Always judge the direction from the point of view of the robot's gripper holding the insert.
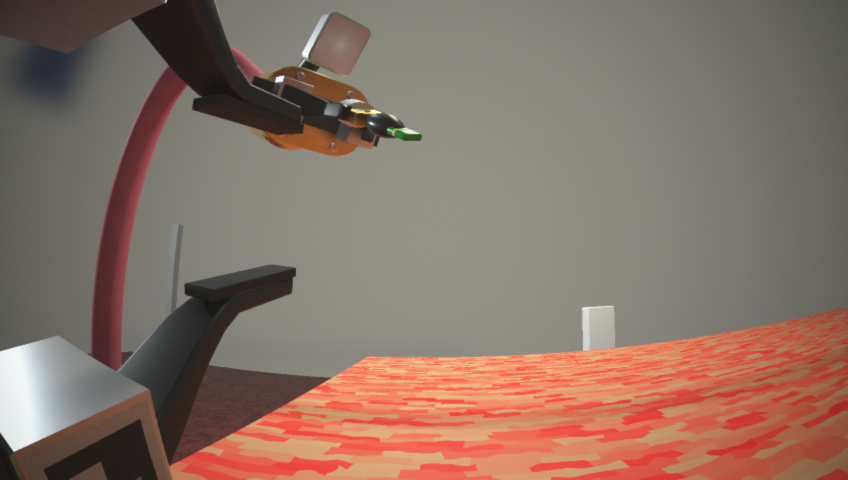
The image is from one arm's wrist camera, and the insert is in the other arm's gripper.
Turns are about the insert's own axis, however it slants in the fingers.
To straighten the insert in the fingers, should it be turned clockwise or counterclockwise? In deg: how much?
counterclockwise, 17°
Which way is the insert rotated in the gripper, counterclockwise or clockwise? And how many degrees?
clockwise, 17°
